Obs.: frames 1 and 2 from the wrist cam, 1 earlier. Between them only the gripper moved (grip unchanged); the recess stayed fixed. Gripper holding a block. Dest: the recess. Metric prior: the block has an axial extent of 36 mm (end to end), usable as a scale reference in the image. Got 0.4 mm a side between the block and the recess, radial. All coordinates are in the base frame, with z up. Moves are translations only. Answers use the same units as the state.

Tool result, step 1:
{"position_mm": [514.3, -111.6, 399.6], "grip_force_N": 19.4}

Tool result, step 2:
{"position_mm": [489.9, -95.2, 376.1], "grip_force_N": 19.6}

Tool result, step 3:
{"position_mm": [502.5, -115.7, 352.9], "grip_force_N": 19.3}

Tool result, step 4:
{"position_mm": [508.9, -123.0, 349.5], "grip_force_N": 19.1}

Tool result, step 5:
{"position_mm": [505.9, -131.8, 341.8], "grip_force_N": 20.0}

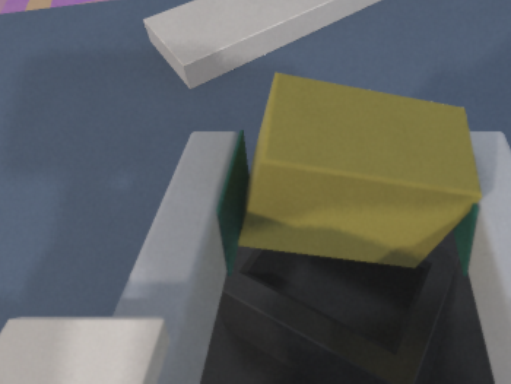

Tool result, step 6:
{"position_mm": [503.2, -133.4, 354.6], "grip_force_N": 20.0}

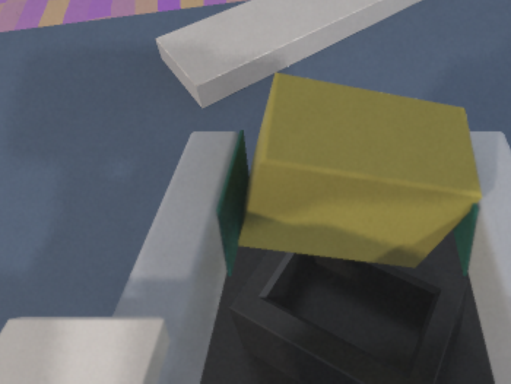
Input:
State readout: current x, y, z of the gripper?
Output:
[503.2, -133.4, 354.6]
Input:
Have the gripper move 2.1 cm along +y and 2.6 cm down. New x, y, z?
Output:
[503.2, -112.4, 328.6]
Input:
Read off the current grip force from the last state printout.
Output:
20.0 N
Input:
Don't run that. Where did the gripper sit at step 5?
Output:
[505.9, -131.8, 341.8]
